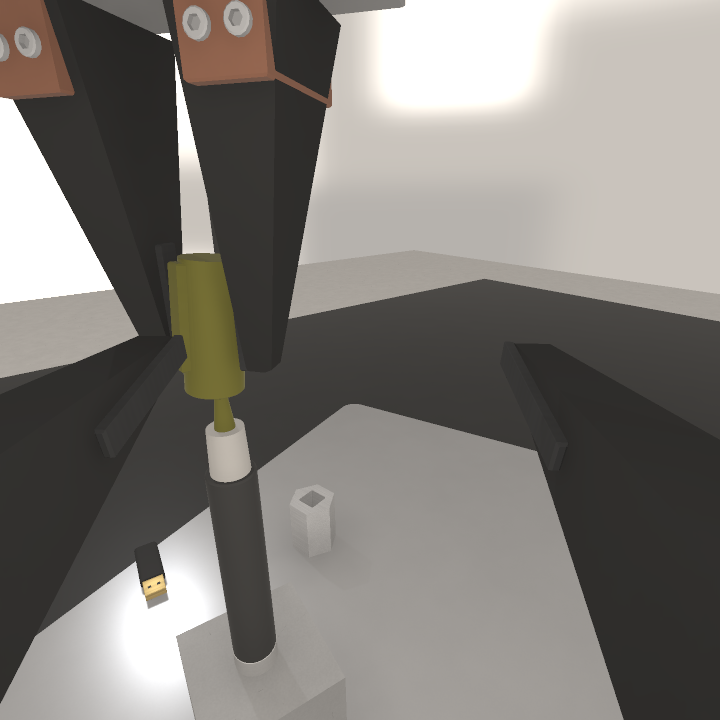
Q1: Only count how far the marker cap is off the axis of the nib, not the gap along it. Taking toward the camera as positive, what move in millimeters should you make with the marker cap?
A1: -4.9 mm

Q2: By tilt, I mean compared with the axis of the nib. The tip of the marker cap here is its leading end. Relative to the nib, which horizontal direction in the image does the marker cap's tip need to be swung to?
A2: Right

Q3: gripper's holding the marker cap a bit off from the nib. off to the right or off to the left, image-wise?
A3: to the left

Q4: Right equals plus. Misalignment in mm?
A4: -1.2 mm
